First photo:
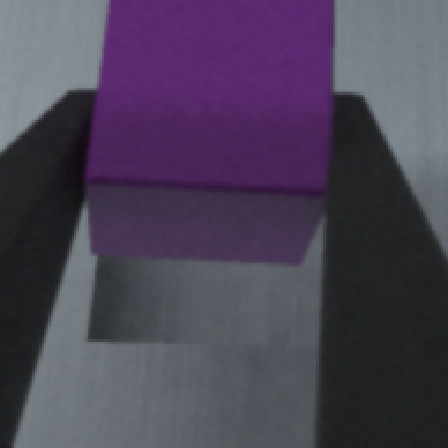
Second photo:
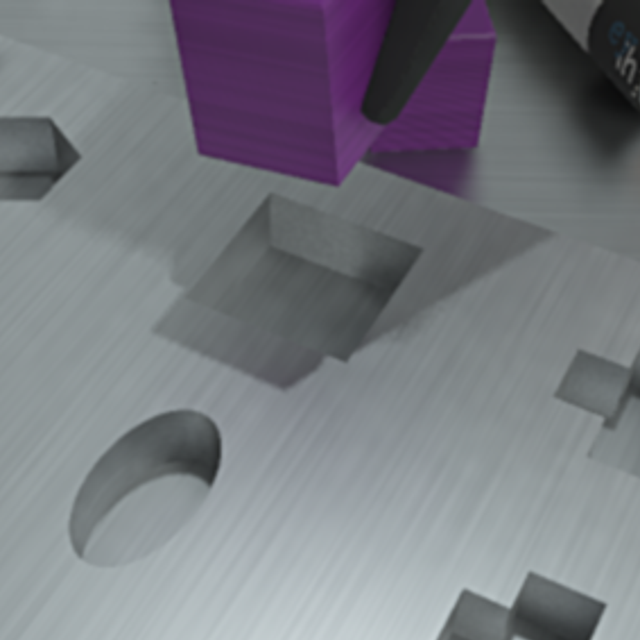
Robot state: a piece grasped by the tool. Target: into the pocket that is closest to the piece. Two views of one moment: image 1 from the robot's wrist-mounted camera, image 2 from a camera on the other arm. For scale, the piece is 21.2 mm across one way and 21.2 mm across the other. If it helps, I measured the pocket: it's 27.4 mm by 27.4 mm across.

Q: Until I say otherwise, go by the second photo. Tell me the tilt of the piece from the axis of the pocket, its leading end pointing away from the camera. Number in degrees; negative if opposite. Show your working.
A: If it were straight, the piece would be seen about 53° from end-on
It's seen about 57° from end-on
Its top leans 57 - 53 = 4° away from the camera, so its leading end points toward the camera
So: -4
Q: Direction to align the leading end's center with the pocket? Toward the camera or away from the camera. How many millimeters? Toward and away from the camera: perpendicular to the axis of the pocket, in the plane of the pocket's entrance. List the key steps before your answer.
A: The second photo: leading end at [304, 129], pocket at [306, 272]
The first photo: leading end at [204, 158], pocket at [212, 224]
Let g be the gap along the axis, d the offset away from the second photo's camera, and s the offset to the right in the second photo
s ≈ -1.0 mm
In the second photo it looks 19.0 mm out along the axis: 0.73 g + 0.68 d = 19.0
In the first photo it looks 6.6 mm out along the axis: 0.28 g - 0.95 d - 0.1 s = 6.6
Solving: g = 25.4 mm, d = 0.7 mm
So: toward, 0.7 mm
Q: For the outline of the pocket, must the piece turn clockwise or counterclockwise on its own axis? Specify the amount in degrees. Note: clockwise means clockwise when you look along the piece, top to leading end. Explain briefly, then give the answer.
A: Across its leading end, its midline runs from [240, 115] to [370, 143]
Matched to the pocket, that would run from [240, 115] to [370, 143]
So it's rolled about 0°
So: 0°
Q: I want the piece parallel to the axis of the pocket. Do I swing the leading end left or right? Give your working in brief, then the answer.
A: Leading end at [304, 129]
10 mm back along its center line: [296, 61]
If it were straight, that would be at [306, 63]
The difference has a component of 9.4 px left
At about 7.73 px/mm, that's 9.4 / 7.73 = 1.2 mm
Its top leans asin(1.2 / 10) = 7° that way, so its leading end points right
So: left
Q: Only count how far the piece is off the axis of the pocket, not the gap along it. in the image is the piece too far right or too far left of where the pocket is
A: too far left
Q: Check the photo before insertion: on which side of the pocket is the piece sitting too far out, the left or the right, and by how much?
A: The left, 1.0 mm
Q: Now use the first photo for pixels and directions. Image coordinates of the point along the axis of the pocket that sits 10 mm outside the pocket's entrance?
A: [205, 200]
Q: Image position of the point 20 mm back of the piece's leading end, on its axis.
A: [215, 89]
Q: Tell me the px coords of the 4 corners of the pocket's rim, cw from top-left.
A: [114, 114], [326, 118], [320, 346], [86, 341]
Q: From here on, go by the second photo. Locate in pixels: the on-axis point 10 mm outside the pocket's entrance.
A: [308, 221]
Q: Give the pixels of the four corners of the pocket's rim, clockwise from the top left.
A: [270, 192], [424, 248], [346, 363], [183, 297]
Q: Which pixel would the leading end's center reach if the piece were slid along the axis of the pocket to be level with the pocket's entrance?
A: [299, 269]
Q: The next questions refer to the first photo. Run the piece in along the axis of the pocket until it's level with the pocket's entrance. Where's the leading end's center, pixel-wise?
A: [222, 225]
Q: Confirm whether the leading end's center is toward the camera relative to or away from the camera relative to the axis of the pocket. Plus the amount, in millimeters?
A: toward, 0.5 mm
